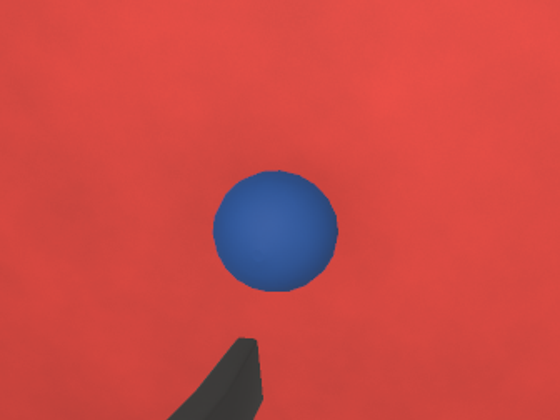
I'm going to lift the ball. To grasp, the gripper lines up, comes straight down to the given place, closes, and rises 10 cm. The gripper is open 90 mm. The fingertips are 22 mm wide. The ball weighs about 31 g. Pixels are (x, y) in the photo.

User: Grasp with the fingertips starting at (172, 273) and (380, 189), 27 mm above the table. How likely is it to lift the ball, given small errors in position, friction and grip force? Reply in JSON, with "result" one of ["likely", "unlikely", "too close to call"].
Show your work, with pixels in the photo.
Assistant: Way in: clear.
The fingers overlap it by 19 mm from their tips.
Width at the pads: 44 mm
Once gripped, the pads press on it about 10° from head-on.
Weight: about 31 g
Center of mass: (277, 231), 1 mm horizontally from the middle of where it's gripped
The pads can hold that.
Answer: {"result": "likely"}
